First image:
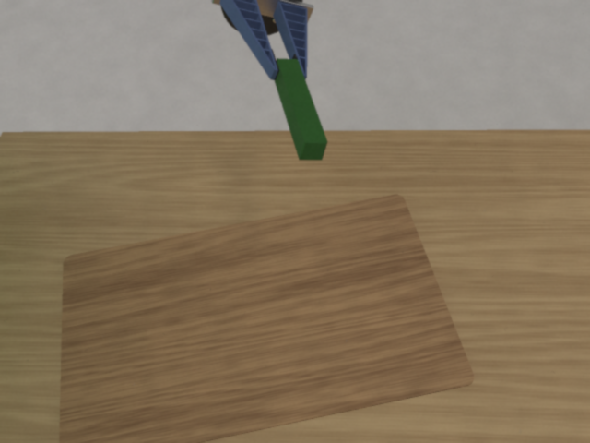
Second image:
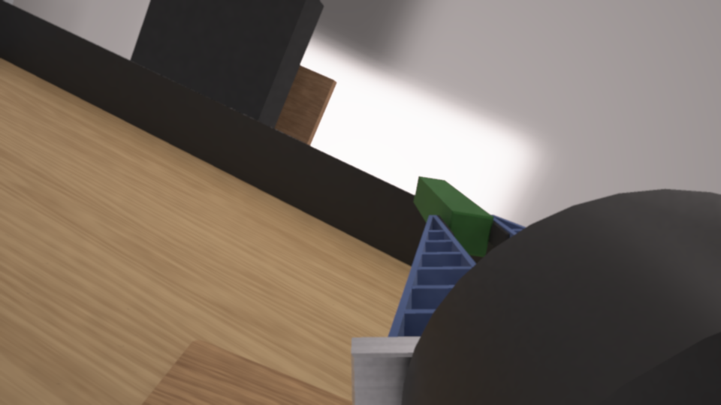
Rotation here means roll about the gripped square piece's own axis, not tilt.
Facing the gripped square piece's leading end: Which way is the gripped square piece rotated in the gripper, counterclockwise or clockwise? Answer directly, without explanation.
Counterclockwise
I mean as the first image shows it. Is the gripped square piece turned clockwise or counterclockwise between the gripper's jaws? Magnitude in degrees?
Counterclockwise, 10°
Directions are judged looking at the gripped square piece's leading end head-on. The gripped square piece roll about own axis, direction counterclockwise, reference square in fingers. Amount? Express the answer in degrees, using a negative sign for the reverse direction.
+10
